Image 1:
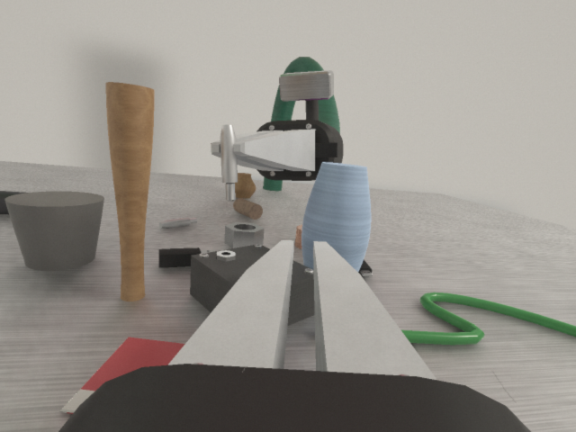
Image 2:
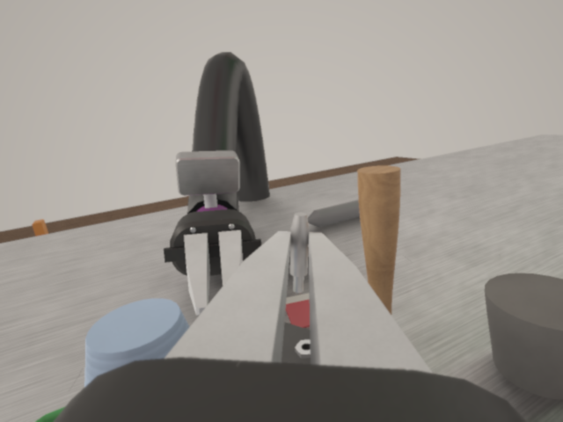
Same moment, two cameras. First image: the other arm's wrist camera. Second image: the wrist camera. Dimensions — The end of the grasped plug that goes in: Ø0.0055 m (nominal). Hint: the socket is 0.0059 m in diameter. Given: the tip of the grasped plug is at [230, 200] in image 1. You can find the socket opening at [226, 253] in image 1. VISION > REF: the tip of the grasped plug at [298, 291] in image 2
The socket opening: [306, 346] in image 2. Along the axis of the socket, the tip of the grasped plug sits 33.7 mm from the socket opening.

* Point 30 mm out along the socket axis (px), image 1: [228, 206]
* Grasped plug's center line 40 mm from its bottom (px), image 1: [227, 130]
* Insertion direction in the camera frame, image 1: [-0.10, 0.97, 0.22]
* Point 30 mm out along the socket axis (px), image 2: [302, 299]
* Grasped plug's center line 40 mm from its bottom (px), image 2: [300, 219]
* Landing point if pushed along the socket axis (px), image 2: [303, 345]
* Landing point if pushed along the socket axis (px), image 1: [227, 255]
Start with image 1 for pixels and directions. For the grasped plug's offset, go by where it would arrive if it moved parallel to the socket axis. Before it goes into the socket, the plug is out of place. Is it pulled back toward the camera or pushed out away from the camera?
Pulled back
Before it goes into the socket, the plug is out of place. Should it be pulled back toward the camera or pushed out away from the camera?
Pushed out
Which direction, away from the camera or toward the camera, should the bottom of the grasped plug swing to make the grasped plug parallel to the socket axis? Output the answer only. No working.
Away
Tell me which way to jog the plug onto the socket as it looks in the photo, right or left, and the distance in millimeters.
Left, 1 millimeter
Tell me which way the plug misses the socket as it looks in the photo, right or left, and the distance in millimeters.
Right, 1 millimeter
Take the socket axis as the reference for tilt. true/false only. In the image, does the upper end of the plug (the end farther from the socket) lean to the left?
true
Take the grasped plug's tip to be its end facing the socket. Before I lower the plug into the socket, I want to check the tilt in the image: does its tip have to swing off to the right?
No
